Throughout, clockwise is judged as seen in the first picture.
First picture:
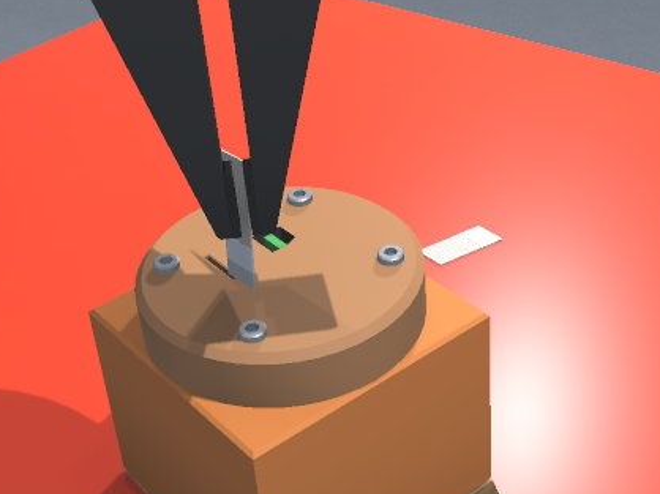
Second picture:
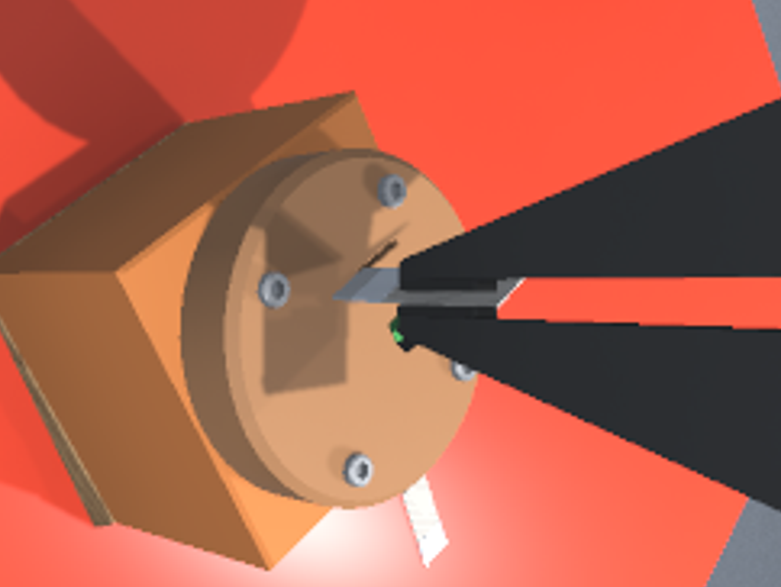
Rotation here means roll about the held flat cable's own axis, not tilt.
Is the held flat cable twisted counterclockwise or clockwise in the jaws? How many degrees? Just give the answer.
29 degrees counterclockwise
